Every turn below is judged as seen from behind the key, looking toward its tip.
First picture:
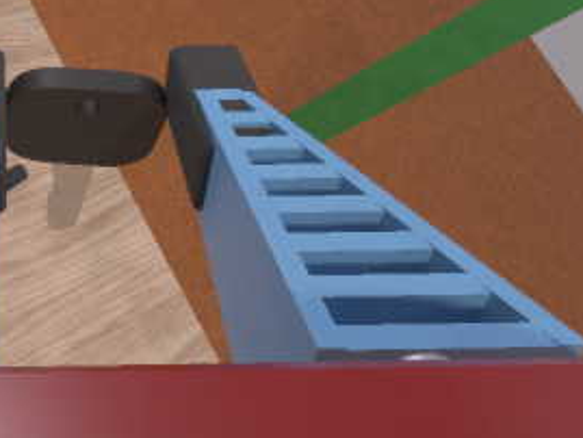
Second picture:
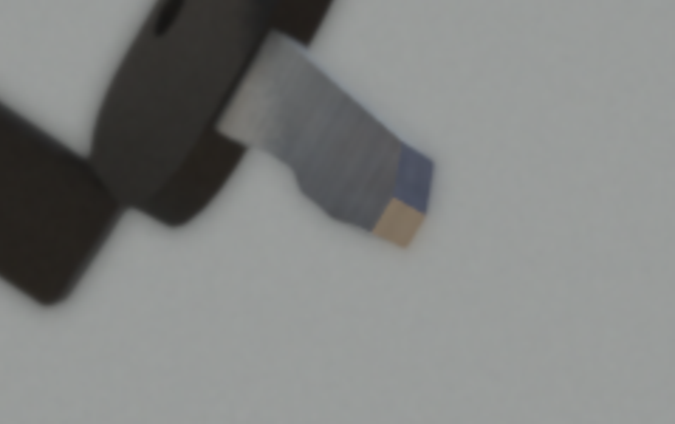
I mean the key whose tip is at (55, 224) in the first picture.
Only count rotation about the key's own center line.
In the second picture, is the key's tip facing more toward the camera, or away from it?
Toward

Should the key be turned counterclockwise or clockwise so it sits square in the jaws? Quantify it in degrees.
Counterclockwise, 4°

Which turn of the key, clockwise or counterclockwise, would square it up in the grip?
Counterclockwise
